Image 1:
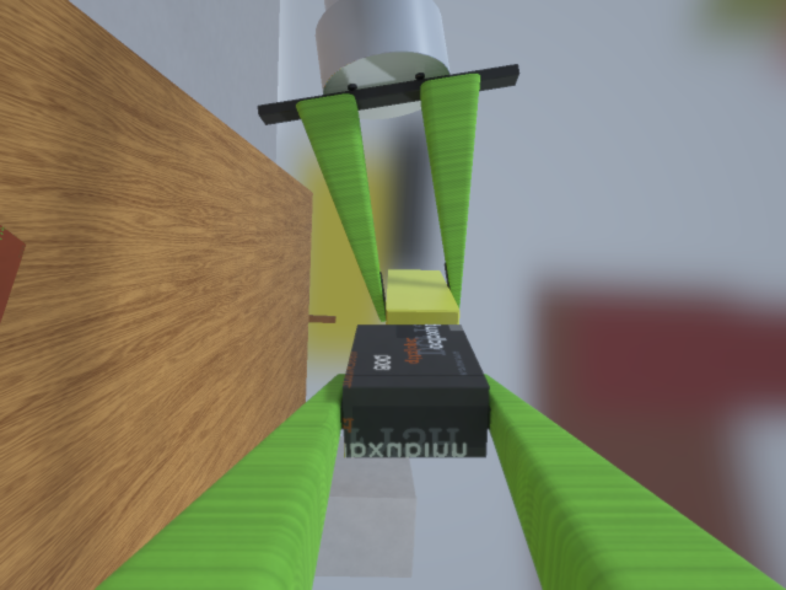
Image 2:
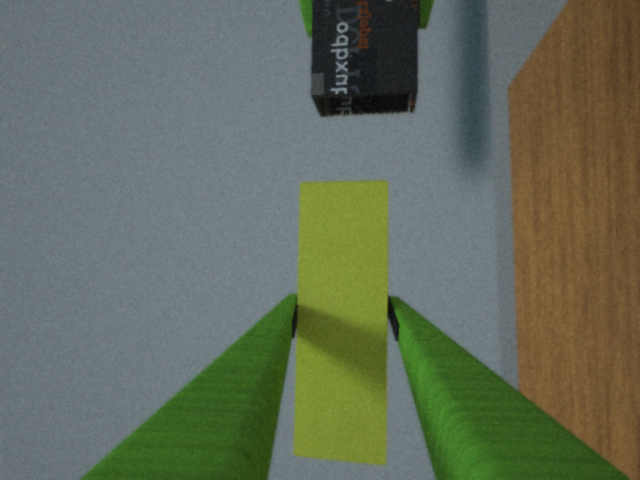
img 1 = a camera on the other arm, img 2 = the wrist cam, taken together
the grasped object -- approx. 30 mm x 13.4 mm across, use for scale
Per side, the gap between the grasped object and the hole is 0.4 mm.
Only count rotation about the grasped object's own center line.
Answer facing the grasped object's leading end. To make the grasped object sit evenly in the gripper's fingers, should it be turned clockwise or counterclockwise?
Counterclockwise
